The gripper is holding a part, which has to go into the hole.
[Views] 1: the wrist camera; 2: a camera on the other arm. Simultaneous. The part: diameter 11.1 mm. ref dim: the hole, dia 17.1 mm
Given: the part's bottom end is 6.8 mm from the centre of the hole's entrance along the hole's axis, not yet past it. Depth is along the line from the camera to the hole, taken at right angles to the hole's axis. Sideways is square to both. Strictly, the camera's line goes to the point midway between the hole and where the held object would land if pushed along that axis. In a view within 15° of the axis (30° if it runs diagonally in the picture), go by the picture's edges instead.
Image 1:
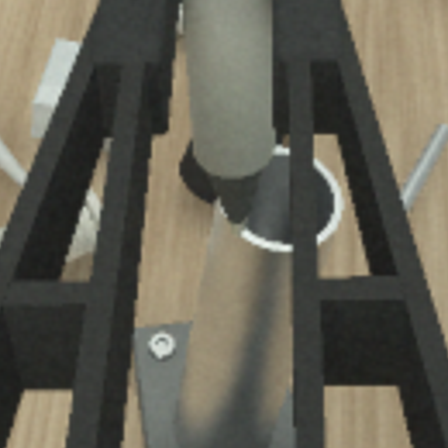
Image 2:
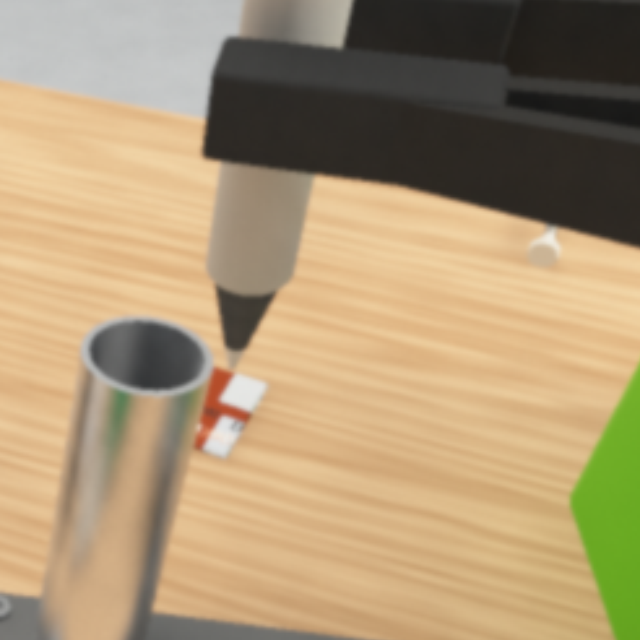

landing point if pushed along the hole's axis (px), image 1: (232, 262)
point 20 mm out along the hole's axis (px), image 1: (302, 113)
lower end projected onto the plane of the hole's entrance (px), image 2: (222, 403)
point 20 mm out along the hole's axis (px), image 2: (169, 241)
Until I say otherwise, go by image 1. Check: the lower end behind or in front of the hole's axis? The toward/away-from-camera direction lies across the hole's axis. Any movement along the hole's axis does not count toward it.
in front
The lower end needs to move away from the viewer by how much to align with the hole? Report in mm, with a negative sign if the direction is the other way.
13.6
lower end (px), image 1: (238, 235)
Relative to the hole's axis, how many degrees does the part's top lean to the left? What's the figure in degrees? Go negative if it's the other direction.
10
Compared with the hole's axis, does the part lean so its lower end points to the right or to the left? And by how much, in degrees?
right, 10°
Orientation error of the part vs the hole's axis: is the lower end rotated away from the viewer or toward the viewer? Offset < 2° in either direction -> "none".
none
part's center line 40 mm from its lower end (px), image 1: (228, 29)
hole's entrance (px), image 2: (146, 354)
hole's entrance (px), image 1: (280, 196)
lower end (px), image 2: (231, 366)
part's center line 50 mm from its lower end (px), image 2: (286, 60)
